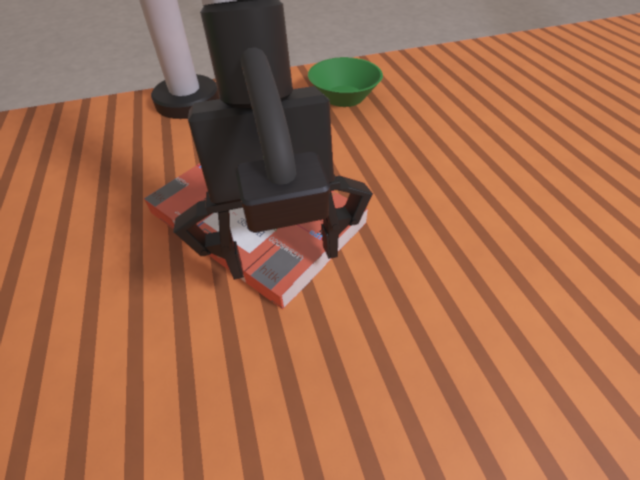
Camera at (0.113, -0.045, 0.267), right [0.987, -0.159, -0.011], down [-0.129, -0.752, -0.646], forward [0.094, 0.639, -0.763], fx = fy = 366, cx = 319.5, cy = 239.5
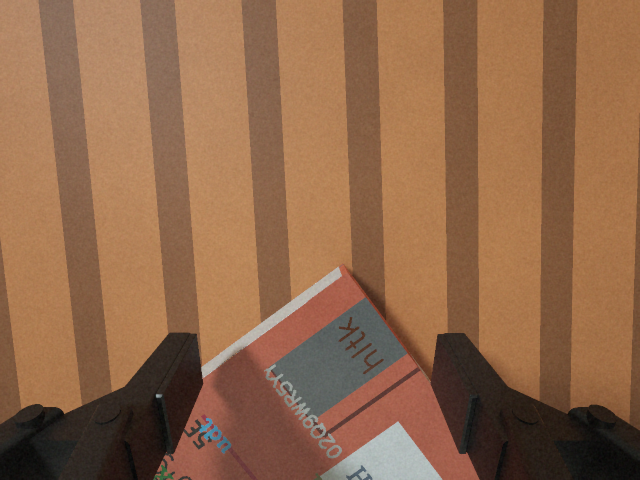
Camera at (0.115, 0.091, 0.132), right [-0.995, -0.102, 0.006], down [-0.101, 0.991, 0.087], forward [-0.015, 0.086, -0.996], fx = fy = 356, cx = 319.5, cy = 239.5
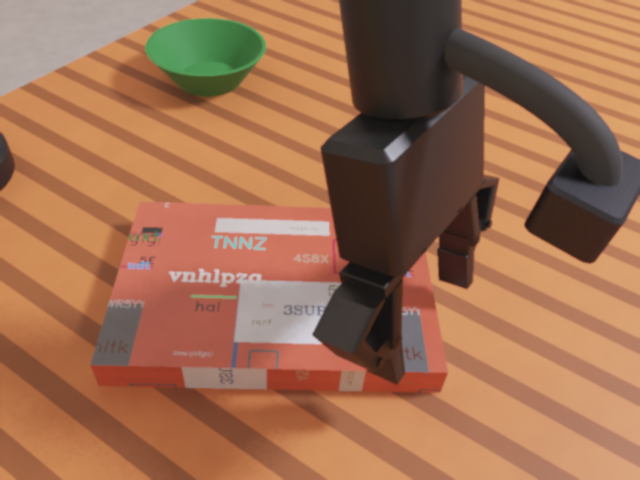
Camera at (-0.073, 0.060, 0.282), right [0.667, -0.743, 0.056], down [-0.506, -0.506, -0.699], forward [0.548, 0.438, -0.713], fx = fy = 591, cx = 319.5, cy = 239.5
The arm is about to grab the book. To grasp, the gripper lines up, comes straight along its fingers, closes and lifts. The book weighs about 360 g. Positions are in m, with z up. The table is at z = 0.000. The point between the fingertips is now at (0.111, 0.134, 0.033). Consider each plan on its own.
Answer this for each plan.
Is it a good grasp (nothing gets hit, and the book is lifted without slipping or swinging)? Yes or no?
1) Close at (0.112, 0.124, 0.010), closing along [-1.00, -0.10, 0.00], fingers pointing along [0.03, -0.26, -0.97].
No
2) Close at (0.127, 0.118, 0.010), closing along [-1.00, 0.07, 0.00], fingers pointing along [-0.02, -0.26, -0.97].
No
